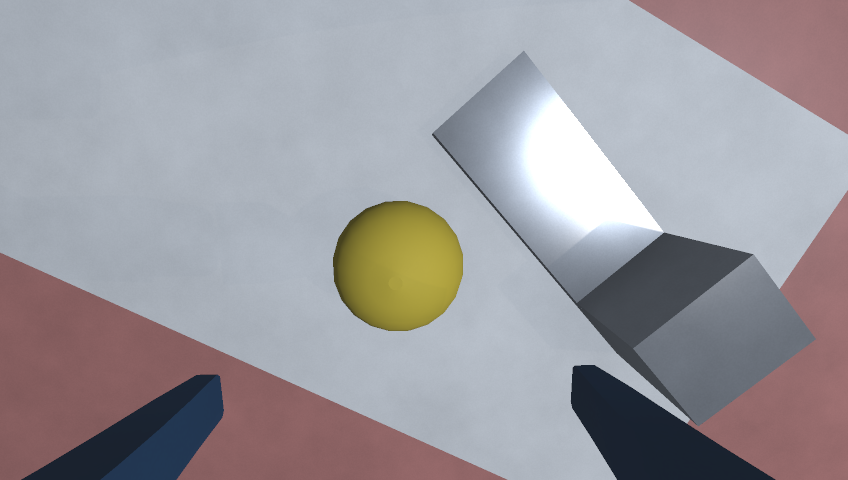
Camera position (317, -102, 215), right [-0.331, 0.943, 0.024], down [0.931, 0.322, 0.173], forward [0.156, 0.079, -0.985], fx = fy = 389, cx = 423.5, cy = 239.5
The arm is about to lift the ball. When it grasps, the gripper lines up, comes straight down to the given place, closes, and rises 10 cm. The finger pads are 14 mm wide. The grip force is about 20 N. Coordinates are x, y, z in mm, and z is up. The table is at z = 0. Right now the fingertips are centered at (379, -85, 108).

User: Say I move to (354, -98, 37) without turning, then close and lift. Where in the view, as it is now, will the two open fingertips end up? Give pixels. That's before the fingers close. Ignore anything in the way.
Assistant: (282, 253) and (507, 249)

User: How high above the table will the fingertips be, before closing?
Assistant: 37 mm

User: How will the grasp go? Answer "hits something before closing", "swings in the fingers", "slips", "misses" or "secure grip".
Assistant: secure grip

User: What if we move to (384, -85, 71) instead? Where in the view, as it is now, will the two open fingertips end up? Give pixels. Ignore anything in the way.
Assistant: (264, 351) and (530, 345)

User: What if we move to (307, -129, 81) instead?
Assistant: (185, 118) and (504, 115)
